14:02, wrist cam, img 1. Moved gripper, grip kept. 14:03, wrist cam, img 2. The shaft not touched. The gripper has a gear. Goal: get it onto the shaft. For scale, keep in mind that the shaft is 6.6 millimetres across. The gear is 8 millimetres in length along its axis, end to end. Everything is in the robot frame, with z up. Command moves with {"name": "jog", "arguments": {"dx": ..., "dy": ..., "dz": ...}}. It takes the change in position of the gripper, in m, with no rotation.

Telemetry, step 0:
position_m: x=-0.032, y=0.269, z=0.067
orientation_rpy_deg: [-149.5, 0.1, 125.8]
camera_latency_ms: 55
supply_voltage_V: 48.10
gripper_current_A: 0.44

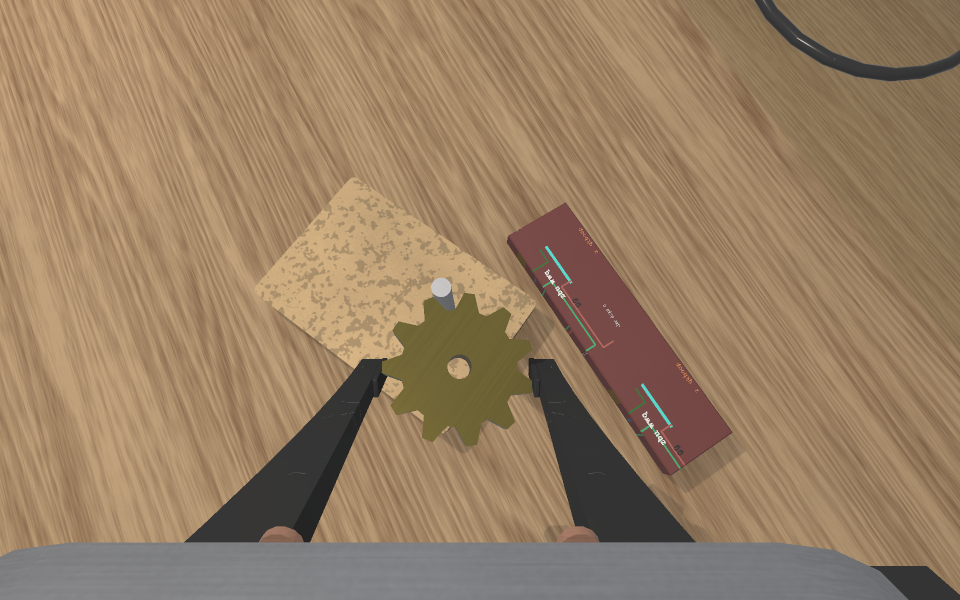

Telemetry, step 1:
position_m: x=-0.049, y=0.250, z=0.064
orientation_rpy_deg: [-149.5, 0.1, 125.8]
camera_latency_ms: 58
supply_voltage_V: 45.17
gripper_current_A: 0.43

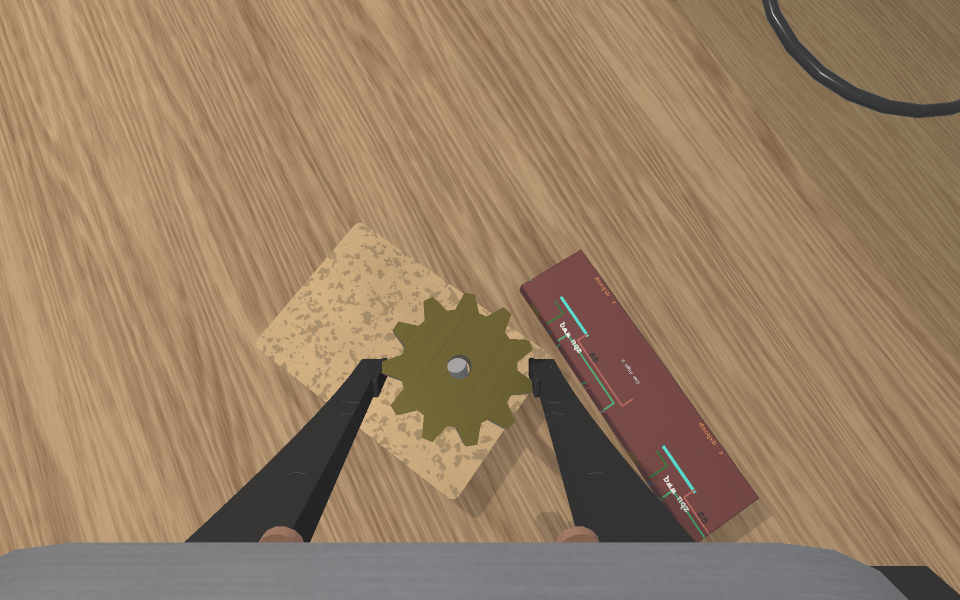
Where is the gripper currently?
x=-0.049, y=0.250, z=0.064
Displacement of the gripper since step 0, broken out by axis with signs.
x=-0.017, y=-0.019, z=-0.003
